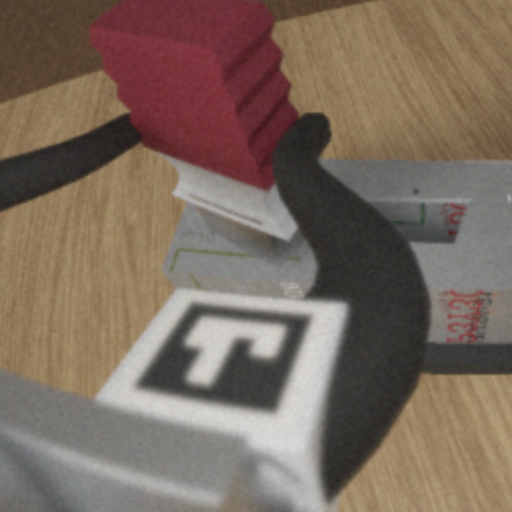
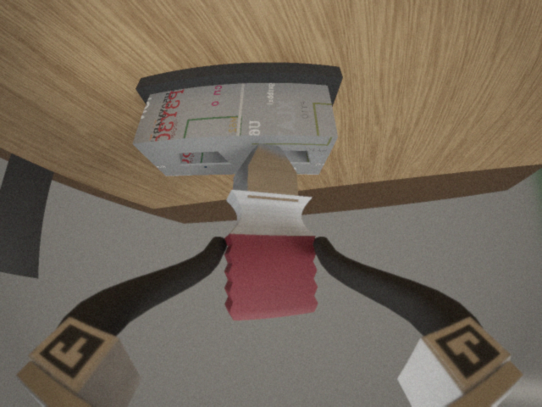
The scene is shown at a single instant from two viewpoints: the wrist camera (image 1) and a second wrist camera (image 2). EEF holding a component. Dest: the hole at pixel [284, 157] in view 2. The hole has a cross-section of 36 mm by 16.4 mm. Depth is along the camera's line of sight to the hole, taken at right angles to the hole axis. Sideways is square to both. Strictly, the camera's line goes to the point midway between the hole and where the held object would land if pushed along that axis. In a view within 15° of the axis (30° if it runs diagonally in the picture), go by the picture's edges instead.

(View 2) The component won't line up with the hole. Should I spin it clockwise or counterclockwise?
Spin it 19° counterclockwise.
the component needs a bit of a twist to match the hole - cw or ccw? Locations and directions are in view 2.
ccw
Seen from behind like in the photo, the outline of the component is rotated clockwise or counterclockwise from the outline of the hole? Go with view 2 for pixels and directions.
clockwise
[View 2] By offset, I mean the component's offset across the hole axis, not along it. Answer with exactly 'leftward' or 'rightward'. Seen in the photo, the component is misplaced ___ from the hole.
leftward
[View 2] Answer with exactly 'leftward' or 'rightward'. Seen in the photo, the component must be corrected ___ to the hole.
rightward
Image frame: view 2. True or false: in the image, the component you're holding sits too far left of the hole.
True
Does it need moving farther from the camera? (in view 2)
Yes.
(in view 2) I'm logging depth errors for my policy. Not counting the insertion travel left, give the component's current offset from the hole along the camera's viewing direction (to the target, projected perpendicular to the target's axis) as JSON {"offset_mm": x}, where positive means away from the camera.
{"offset_mm": -17.5}
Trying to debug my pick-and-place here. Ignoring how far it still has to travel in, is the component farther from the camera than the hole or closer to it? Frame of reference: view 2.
Closer
